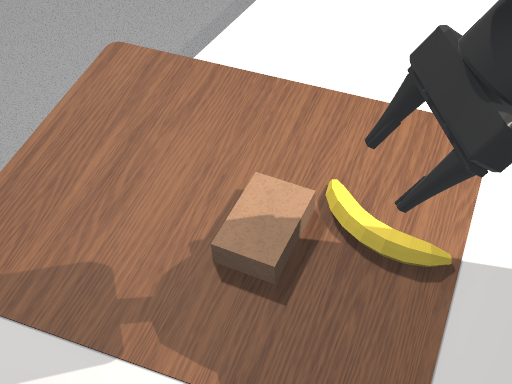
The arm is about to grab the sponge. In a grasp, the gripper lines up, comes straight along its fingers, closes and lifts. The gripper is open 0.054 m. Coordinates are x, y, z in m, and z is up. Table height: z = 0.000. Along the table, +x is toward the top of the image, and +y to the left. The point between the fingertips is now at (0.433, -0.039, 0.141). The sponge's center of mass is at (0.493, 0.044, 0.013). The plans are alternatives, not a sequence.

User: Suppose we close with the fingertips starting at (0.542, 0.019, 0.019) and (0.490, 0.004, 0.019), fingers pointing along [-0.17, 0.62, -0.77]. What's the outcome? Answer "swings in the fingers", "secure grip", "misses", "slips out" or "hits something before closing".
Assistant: slips out

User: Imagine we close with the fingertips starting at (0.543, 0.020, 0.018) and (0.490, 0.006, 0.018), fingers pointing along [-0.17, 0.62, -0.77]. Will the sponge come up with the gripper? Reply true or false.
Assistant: false

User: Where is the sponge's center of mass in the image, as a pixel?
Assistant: (264, 225)

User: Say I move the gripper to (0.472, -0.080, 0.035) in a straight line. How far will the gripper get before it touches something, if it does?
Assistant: All the way

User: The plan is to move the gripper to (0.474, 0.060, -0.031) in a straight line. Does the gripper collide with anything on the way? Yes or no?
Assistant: Yes
